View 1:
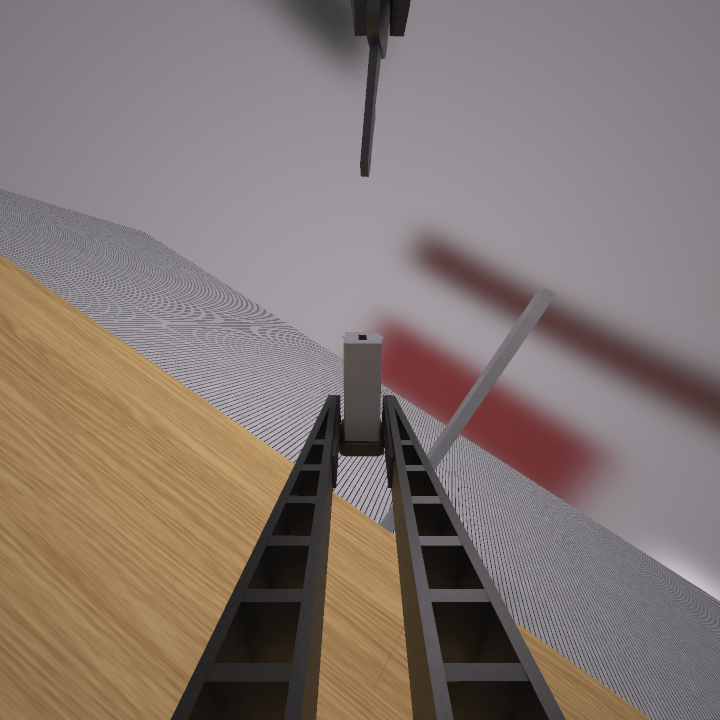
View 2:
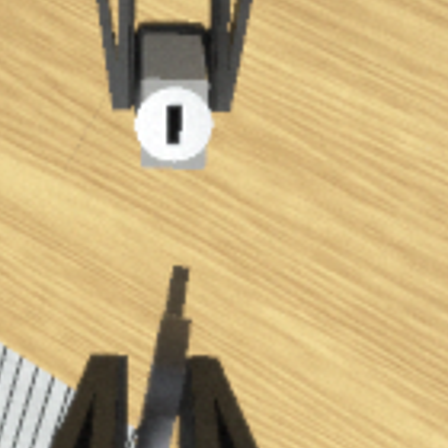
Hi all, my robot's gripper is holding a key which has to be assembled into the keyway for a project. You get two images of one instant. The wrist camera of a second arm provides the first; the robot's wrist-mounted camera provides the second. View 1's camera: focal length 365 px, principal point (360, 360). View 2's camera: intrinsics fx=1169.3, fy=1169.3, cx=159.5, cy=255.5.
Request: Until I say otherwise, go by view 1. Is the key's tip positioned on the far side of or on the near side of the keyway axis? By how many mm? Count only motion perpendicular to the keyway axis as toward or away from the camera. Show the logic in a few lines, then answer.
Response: View 1: tip at (364, 176), keyway at (362, 337)
View 2: tip at (178, 281), keyway at (174, 124)
Let g be the gap along the axis, d the offset away from view 1's camera, and s the offset to the right in view 1
s ≈ 0.1 mm
In view 1 it looks 46.3 mm out along the axis: 0.98 g + 0.22 d = 46.3
In view 2 it looks 20.8 mm out along the axis: 0.31 g + 0.95 d - 0.1 s = 20.8
Solving: g = 45.7 mm, d = 7.0 mm
Answer: Far side, 7.0 mm
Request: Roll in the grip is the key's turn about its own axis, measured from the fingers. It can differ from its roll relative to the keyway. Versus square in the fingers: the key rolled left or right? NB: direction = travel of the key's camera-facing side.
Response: Left
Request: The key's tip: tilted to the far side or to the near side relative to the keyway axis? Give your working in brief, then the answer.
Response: If it were straight, the key would be seen about 100° from end-on
It's seen about 96° from end-on
Its tail end leans 100 - 96 = 4° to the near side, so its tip points to the far side
Answer: Far side
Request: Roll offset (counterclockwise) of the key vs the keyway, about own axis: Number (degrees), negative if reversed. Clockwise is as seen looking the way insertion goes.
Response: -10
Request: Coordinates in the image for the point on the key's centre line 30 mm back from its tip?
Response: (375, 48)
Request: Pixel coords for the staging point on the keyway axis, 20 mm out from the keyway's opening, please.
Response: (363, 269)
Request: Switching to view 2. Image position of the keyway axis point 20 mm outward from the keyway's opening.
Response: (176, 165)
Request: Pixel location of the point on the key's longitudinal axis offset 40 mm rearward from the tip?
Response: (155, 423)
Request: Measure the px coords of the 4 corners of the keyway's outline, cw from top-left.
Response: (167, 104), (182, 104), (181, 145), (166, 144)
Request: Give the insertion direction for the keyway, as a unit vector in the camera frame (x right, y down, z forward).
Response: [-0.01, -0.41, 0.91]
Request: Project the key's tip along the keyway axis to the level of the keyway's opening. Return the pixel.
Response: (171, 164)
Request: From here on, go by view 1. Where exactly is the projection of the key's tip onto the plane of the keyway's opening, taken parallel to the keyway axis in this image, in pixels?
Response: (362, 332)
